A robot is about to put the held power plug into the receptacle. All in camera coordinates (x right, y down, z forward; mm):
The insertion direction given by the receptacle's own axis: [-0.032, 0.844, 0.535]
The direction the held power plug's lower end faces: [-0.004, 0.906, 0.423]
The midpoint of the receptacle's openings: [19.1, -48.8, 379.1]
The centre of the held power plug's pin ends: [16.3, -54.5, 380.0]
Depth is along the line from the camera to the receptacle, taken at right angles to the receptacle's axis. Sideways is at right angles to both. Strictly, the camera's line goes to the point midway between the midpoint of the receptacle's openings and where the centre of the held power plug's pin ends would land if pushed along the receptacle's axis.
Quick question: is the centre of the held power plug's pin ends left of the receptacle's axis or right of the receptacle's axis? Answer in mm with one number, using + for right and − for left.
-3.2
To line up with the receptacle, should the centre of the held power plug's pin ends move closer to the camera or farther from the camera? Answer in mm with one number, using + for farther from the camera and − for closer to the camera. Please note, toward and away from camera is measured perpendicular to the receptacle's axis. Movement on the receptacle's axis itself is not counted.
-3.6
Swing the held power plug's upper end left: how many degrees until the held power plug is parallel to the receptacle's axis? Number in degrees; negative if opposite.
-2
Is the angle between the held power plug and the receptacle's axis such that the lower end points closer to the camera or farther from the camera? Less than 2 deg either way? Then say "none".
closer
